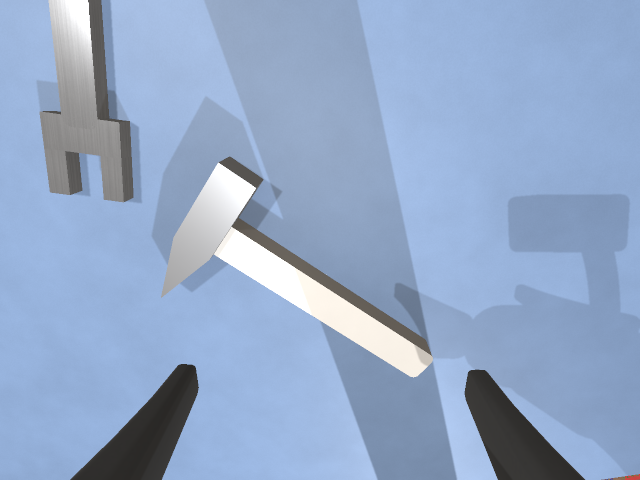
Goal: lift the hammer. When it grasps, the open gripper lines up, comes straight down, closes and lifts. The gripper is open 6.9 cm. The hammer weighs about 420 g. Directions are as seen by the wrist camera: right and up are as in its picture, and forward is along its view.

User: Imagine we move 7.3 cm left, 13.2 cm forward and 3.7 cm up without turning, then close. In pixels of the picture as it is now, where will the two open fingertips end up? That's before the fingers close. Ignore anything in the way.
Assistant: (149, 238) and (260, 239)

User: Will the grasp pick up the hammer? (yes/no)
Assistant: no

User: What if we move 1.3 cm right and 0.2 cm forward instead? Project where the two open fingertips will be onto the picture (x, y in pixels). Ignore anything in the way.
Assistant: (247, 374) and (511, 380)

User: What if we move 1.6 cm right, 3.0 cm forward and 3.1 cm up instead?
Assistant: (274, 253) and (480, 255)

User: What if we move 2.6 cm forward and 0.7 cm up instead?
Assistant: (223, 326) and (434, 329)

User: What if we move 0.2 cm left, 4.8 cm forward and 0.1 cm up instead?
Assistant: (233, 329) and (411, 332)

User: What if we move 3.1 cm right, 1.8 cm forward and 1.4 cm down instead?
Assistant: (317, 400) and (545, 405)

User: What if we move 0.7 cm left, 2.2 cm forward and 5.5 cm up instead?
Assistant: (197, 179) and (414, 179)

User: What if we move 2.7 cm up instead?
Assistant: (197, 274) and (466, 277)
